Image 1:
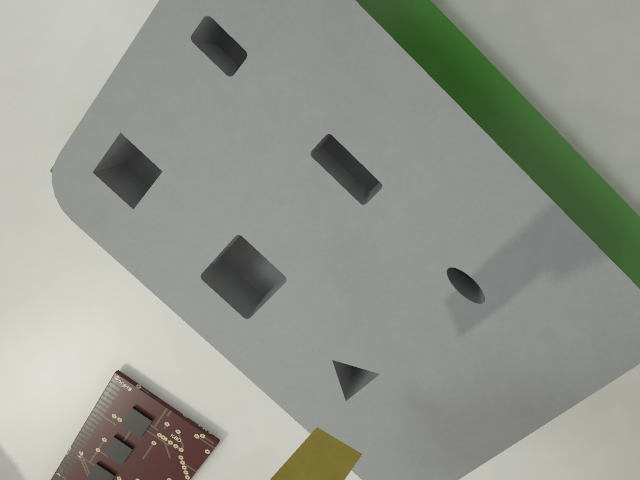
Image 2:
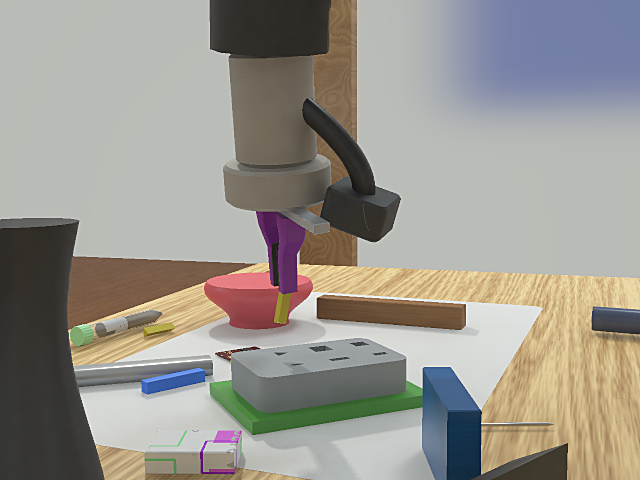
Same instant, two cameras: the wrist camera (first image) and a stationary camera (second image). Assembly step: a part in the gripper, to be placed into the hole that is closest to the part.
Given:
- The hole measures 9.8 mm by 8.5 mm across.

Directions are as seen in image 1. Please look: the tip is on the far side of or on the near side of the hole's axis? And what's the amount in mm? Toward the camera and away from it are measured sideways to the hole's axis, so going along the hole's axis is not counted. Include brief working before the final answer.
Image 1: tip at (335, 451), hole at (352, 378)
Image 2: tip at (279, 322), hole at (279, 353)
Let g be the gap along the axis, d the offset away from image 1's camera, and s the offset to the right in image 1
s ≈ -0.2 mm
In image 1 it looks 11.8 mm out along the axis: 0.56 g + 0.83 d = 11.8
In image 2 it looks 20.1 mm out along the axis: 0.97 g + 0.15 d - 0.21 s = 20.1
Solving: g = 20.6 mm, d = 0.3 mm
Answer: Far side, 0.3 mm

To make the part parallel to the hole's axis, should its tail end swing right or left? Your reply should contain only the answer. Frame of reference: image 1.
Right
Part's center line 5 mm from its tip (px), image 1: (320, 470)
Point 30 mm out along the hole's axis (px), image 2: (279, 309)
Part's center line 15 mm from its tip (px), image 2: (283, 300)
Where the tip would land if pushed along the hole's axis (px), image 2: (279, 353)
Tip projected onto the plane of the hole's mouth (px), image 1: (351, 379)
